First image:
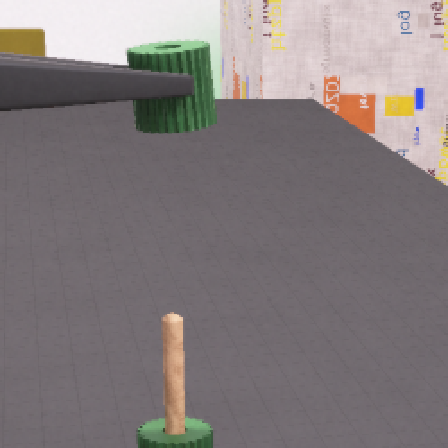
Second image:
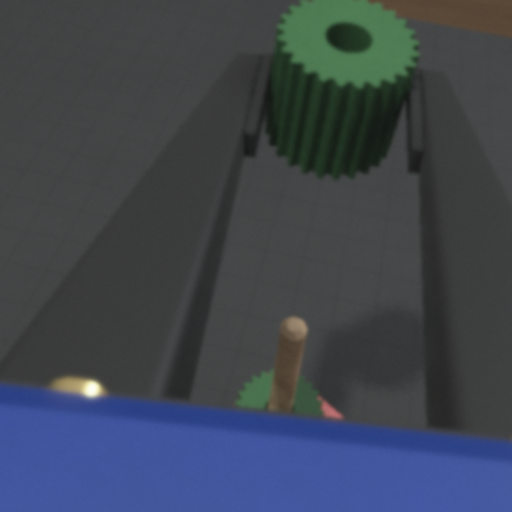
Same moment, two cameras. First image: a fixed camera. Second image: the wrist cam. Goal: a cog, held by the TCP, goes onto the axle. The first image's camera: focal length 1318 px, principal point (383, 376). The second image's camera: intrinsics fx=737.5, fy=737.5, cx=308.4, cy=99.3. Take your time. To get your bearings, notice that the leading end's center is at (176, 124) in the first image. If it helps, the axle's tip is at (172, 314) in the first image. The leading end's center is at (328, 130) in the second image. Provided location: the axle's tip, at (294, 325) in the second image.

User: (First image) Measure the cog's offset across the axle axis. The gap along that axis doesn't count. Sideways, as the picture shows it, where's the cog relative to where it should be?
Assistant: Too far right
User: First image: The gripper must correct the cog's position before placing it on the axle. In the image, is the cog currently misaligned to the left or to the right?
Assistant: To the right
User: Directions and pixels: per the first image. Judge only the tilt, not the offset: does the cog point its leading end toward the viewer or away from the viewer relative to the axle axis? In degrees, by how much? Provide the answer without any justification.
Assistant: Away, 3 deg
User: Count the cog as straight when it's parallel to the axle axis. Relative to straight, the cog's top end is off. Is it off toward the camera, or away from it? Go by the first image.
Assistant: toward
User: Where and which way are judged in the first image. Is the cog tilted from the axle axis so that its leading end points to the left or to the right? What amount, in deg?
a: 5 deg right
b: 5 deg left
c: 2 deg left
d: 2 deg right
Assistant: a
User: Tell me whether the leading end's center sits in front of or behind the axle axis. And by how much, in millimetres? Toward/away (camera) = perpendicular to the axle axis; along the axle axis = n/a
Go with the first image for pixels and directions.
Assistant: Behind, 0.3 mm
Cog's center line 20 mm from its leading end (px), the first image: (168, 50)
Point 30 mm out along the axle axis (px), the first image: (169, 212)
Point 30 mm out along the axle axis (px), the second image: (310, 233)
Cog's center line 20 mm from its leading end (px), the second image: (347, 42)
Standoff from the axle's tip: 54.4 mm
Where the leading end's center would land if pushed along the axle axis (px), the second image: (296, 315)
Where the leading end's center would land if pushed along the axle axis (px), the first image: (180, 314)
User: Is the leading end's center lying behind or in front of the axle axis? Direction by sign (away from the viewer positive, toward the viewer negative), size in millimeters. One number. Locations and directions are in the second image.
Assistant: 2.5
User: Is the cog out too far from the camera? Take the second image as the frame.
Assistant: Yes
